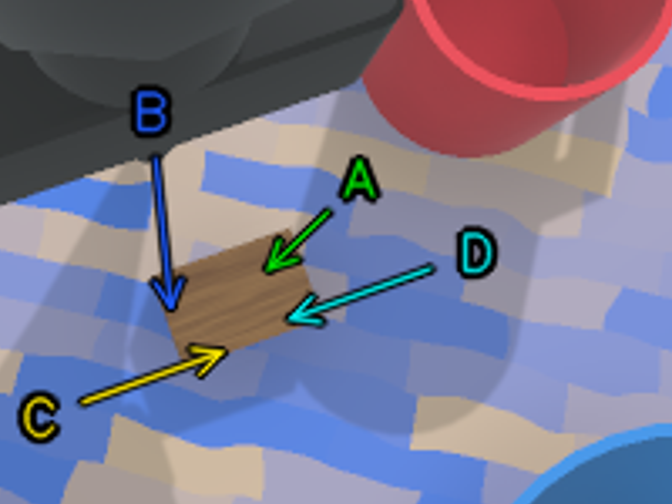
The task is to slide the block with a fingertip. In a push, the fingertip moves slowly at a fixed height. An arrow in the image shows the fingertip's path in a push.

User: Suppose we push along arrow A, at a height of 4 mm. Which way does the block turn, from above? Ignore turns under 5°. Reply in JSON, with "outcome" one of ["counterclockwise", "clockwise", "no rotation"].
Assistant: {"outcome": "no rotation"}
